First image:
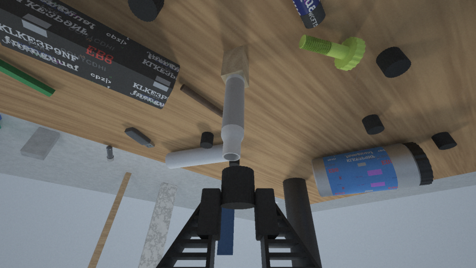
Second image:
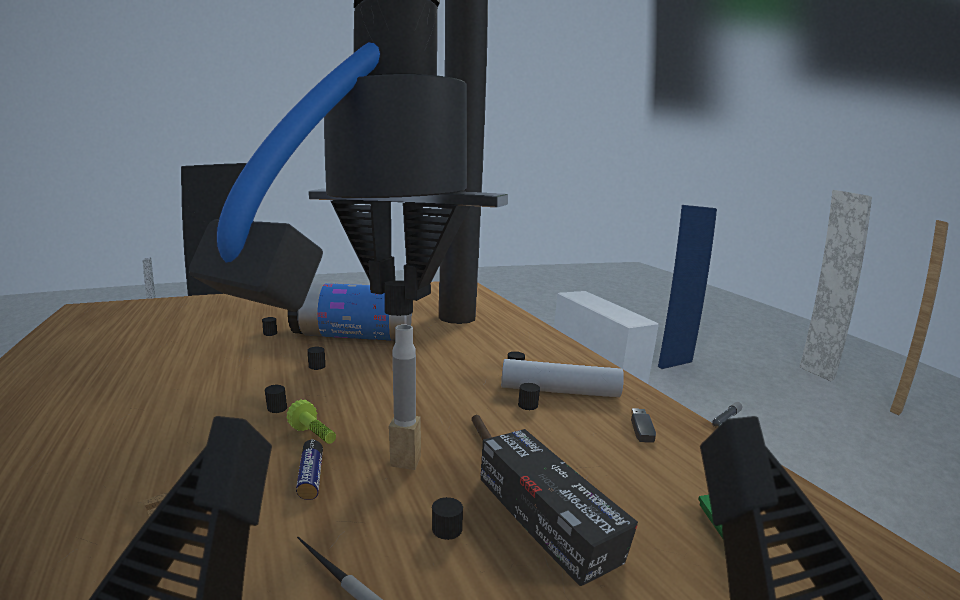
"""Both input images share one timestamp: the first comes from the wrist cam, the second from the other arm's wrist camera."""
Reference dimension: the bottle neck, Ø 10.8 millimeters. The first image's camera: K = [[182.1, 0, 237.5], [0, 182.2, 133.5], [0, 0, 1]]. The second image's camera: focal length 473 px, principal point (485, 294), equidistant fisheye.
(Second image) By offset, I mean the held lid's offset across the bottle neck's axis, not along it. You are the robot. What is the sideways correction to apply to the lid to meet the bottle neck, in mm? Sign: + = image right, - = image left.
+3.5 mm

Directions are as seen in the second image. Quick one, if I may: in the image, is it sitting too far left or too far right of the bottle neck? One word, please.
left

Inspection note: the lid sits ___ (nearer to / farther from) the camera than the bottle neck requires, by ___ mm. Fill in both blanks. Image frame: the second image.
Farther from, 2.2 mm
